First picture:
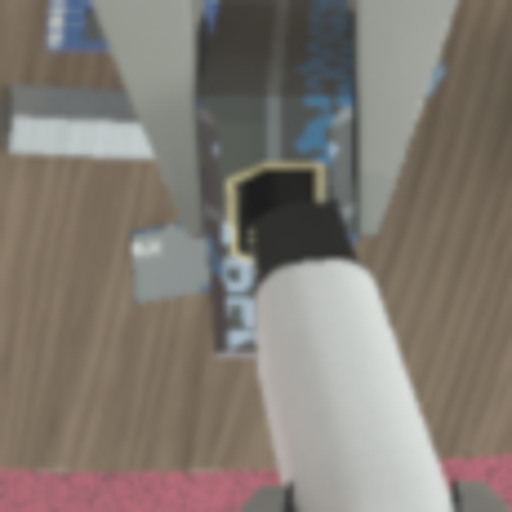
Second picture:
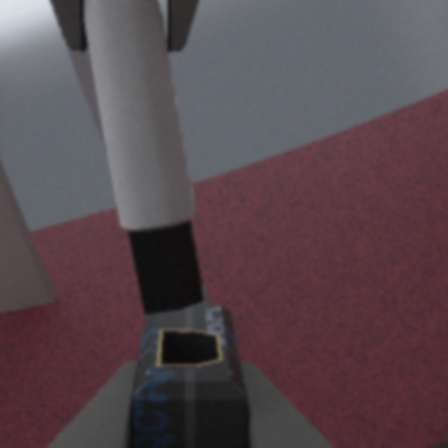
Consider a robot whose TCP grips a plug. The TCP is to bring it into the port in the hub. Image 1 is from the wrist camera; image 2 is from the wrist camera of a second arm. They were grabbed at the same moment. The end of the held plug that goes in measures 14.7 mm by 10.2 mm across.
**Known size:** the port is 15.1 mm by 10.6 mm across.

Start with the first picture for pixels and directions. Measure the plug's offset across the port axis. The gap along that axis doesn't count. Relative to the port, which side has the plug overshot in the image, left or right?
Right
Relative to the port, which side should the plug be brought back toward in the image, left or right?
Left
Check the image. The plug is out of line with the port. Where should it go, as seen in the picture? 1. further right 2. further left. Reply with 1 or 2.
2
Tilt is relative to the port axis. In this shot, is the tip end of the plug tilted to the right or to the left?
It's tilted to the left.
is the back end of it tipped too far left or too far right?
right
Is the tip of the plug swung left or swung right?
It's swung left.
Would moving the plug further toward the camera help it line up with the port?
No
